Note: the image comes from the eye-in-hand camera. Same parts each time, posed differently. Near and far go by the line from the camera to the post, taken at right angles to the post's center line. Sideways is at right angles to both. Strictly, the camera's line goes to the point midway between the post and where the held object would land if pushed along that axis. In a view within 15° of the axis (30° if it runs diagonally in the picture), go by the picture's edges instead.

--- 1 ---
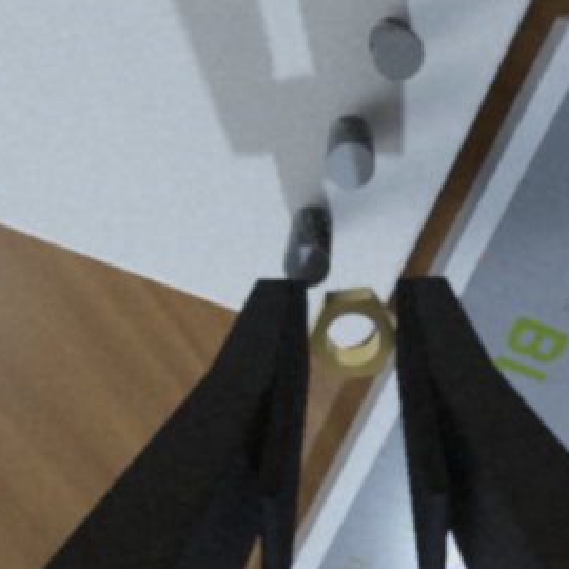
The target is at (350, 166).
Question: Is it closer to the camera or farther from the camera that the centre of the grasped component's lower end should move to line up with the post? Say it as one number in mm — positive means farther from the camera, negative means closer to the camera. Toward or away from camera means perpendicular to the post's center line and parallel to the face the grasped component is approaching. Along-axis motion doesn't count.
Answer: -20.0
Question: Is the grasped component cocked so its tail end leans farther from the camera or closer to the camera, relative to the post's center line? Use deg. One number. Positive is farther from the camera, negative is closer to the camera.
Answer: -5
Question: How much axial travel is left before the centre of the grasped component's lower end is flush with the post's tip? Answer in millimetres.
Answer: Unclear from nearly end-on: probably 0 to 6 mm. A look from the side would settle it.

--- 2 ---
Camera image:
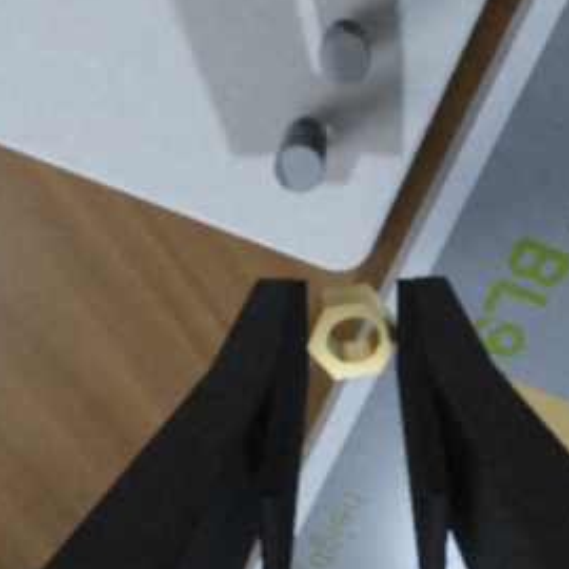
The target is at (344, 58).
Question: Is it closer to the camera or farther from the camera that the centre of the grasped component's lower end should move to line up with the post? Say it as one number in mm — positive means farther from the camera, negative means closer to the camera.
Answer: -31.6
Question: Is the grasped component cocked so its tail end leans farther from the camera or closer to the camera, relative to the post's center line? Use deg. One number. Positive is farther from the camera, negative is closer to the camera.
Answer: 2
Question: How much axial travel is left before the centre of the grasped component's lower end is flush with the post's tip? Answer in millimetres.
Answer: Unclear from nearly end-on: probably 0 to 6 mm. A look from the side would settle it.

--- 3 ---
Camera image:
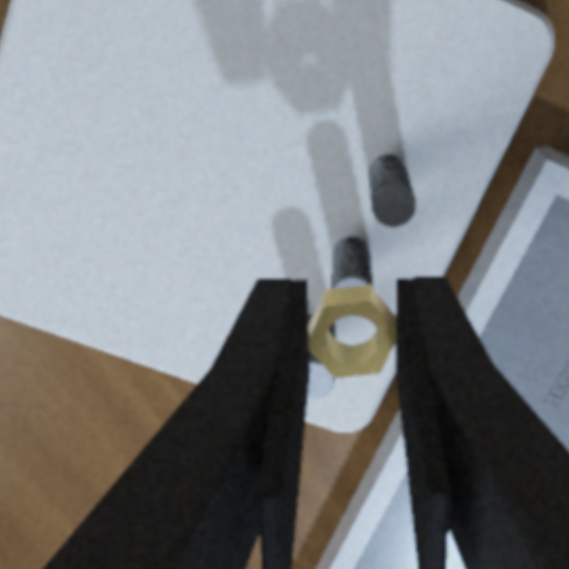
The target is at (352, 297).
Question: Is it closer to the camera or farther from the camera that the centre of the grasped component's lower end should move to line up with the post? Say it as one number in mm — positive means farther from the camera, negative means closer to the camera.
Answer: 0.0
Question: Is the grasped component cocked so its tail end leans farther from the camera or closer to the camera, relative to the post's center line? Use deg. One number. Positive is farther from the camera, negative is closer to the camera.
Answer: 0
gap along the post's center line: 7.3 mm

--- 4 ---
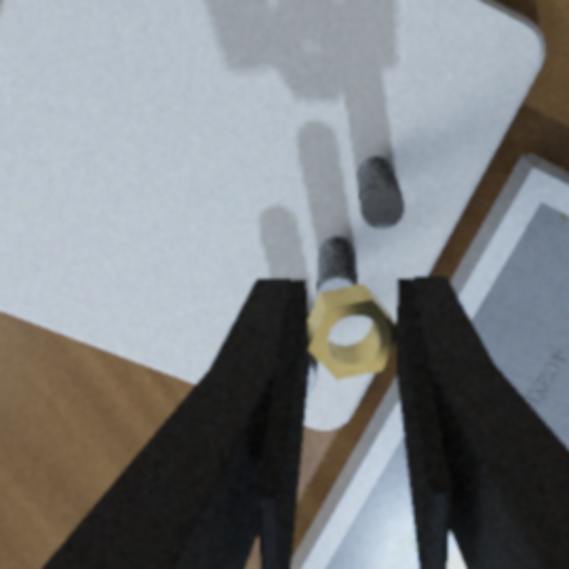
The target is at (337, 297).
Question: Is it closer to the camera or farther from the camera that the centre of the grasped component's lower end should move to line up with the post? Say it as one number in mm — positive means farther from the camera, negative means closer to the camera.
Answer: 0.4
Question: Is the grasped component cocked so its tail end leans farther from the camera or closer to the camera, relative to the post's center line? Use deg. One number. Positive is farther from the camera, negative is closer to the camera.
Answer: 0
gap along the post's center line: 8.4 mm

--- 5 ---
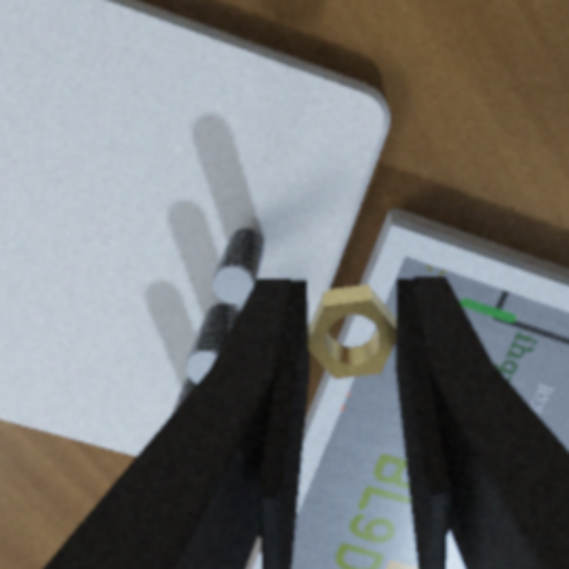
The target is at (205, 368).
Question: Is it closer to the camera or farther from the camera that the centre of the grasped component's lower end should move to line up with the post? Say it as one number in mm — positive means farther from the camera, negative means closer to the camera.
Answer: 16.9
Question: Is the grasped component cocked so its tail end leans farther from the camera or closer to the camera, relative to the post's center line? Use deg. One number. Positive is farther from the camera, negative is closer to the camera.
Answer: -3
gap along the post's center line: 12.1 mm

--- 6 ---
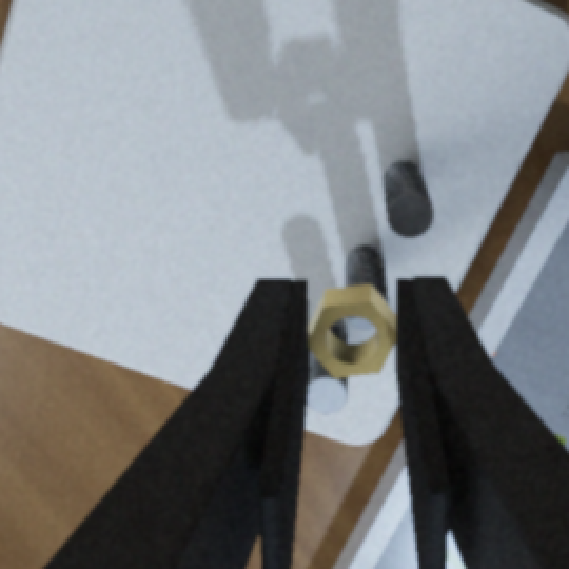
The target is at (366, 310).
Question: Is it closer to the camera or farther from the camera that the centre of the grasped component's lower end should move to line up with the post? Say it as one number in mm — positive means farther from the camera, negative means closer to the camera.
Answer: 0.0
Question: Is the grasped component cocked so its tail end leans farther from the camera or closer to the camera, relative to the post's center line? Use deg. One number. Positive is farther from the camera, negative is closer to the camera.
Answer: 1
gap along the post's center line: 3.1 mm

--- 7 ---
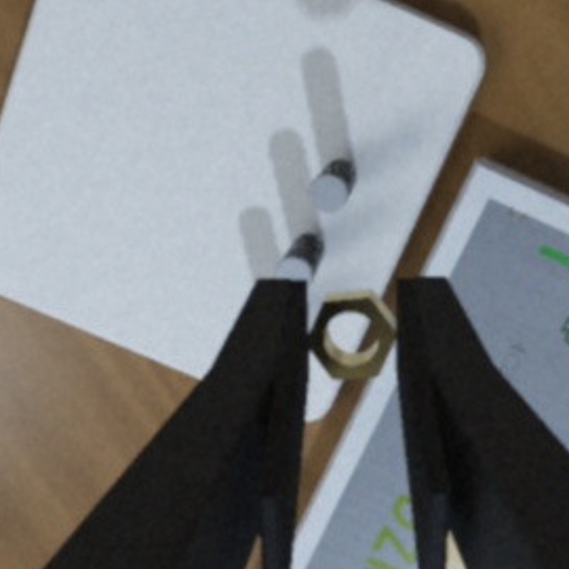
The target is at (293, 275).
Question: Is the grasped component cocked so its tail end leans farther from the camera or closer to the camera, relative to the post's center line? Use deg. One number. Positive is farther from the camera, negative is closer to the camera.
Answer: -5
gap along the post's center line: 21.1 mm

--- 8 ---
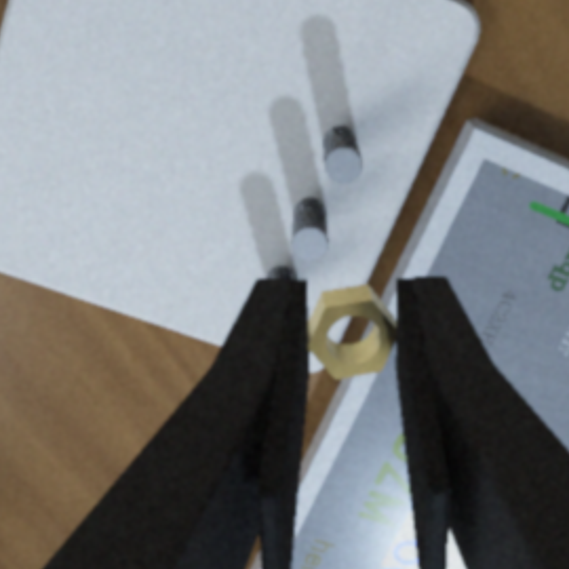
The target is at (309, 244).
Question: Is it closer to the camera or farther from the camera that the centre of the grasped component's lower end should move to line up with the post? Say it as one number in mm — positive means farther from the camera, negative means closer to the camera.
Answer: -0.2
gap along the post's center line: 27.6 mm
